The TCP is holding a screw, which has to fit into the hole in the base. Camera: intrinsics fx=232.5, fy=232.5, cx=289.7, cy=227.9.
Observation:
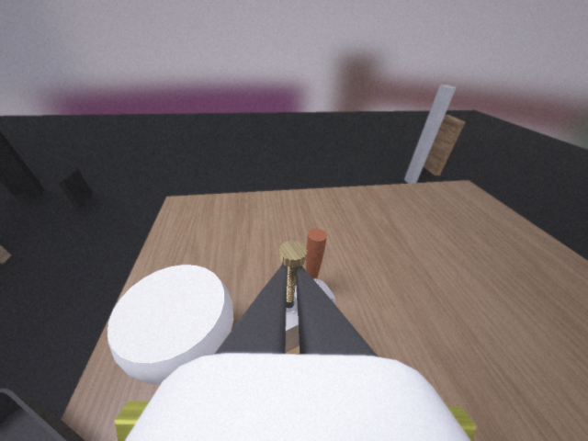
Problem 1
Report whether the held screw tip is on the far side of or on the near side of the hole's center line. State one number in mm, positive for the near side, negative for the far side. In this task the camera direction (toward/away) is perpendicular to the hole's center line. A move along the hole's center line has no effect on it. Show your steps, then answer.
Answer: Tip at (289, 298), hole at (289, 303)
Gap along the axis ≈ 7.3 mm
Pushed straight in, it lands at (289, 303)
Its miss has a component of 0.1 px to the near side
Scale that way ≈ 1.06 px/mm
Offset = 0.1 / 1.06 = 0.1 mm
Answer: +0.1
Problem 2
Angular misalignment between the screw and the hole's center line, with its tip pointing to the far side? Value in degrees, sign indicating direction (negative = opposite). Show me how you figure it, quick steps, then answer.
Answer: If it were straight, the screw would be seen about 33° from end-on
It's seen about 35° from end-on
Its top leans 35 - 33 = 2° to the far side, so its tip points to the near side
Answer: -2
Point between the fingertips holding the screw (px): (291, 268)
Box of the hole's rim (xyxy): [283, 298, 294, 308]
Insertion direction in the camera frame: [-0.02, 0.76, 0.65]
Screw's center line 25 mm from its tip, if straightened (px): (290, 279)
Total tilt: 2°
